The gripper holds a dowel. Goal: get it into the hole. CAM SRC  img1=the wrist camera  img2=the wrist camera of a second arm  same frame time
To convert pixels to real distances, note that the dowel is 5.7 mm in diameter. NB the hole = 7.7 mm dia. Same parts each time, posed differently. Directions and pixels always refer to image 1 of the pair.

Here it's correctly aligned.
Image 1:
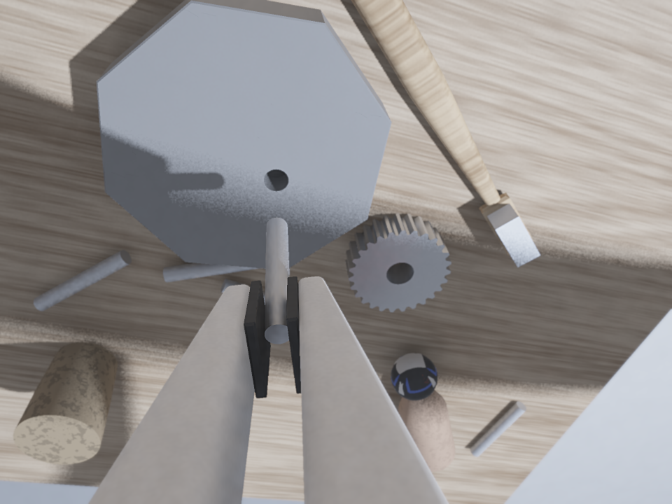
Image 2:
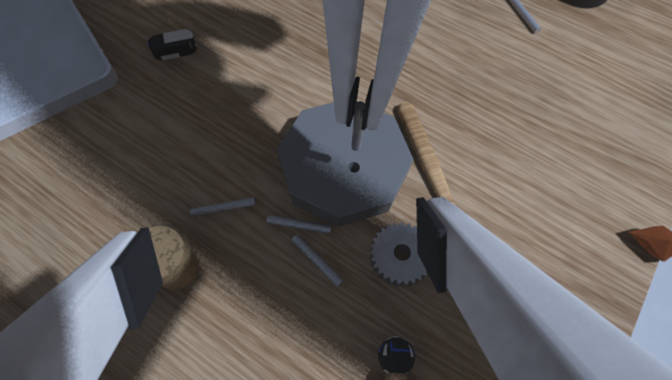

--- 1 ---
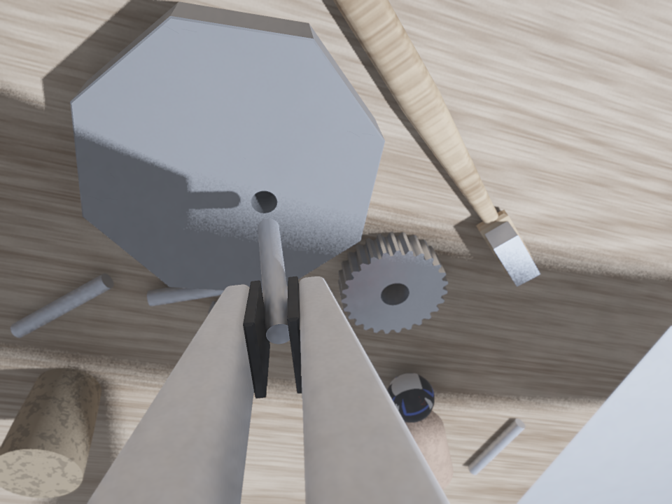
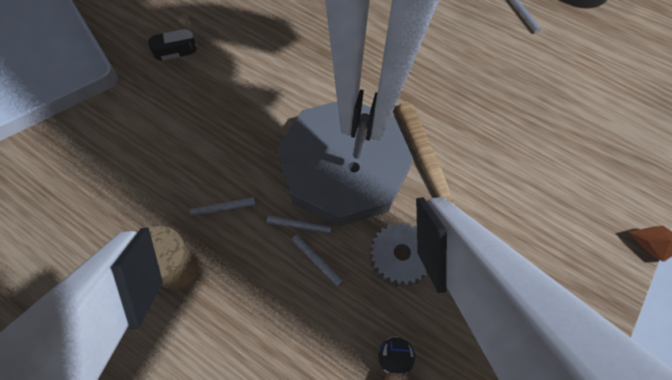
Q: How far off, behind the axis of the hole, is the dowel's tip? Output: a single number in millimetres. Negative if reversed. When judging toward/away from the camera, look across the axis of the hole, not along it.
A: -1
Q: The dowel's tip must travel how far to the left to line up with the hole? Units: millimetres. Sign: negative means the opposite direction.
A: 1
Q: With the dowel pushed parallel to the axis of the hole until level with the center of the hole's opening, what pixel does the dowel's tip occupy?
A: (267,199)

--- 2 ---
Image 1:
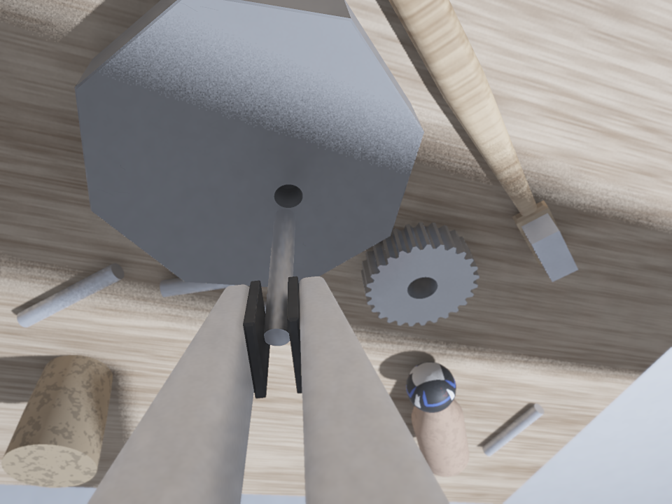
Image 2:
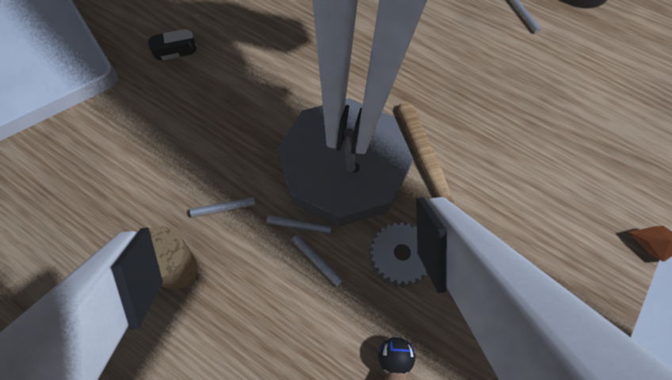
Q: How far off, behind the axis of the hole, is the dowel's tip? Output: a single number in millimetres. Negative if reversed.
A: 4
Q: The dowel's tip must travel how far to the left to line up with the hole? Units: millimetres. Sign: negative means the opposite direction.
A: -1
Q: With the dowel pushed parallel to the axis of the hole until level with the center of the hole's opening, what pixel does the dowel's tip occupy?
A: (284,207)

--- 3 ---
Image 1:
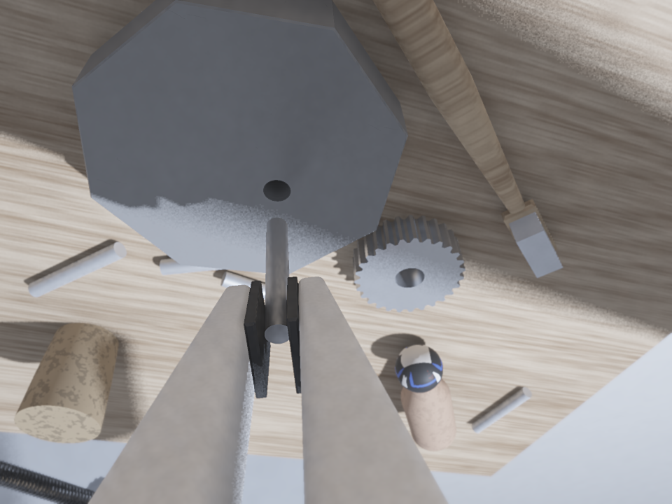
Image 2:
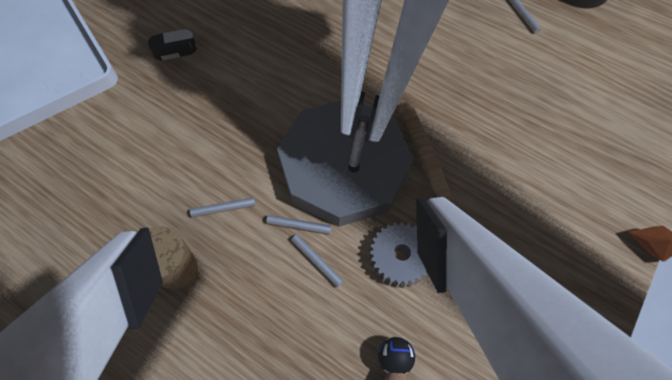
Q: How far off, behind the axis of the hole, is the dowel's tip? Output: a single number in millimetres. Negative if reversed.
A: 3
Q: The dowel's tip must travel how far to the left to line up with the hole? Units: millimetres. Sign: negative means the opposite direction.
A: 0
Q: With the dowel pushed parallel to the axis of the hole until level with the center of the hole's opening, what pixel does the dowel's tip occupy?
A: (278,199)

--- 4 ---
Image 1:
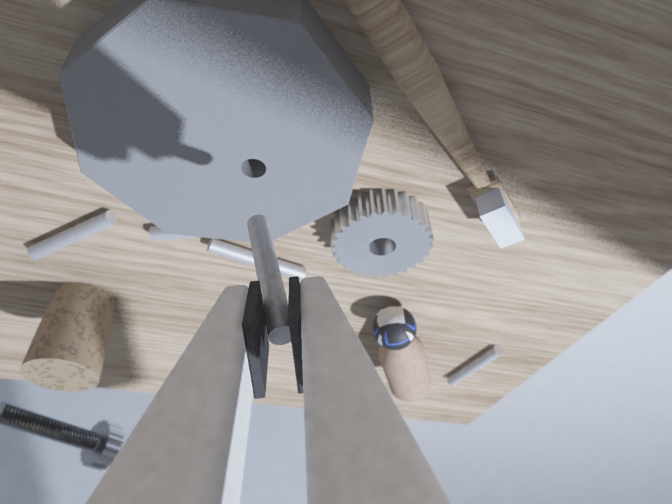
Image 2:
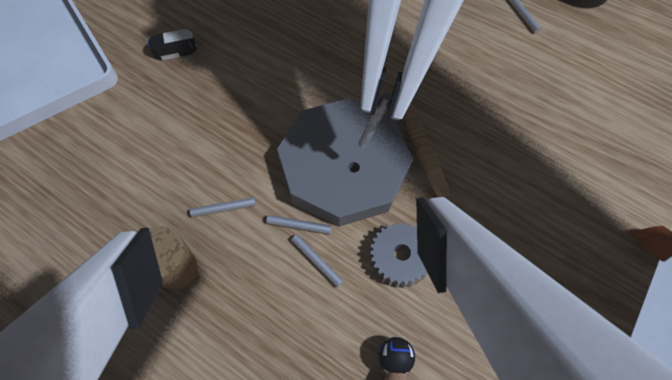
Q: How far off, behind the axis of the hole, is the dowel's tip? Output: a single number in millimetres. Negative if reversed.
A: -4
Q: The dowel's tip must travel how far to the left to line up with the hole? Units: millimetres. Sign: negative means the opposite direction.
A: 3
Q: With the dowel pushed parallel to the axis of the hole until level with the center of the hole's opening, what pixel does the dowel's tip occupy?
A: (263,160)
